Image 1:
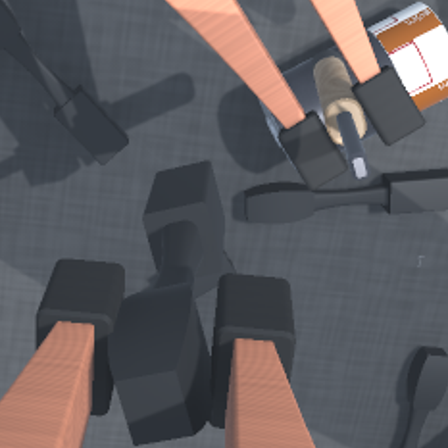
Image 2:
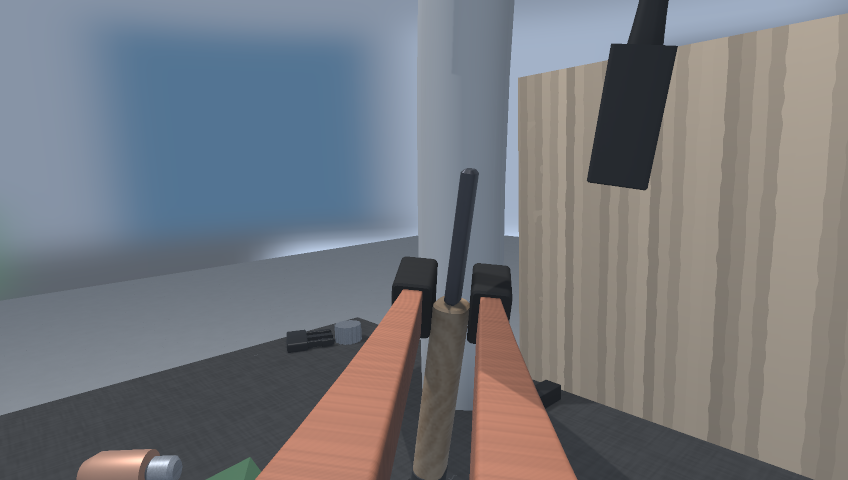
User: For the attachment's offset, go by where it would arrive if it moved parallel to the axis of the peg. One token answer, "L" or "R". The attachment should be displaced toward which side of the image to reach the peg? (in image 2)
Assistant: L
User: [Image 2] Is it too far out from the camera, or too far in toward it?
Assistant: Too far in toward the camera, 8.3 mm.
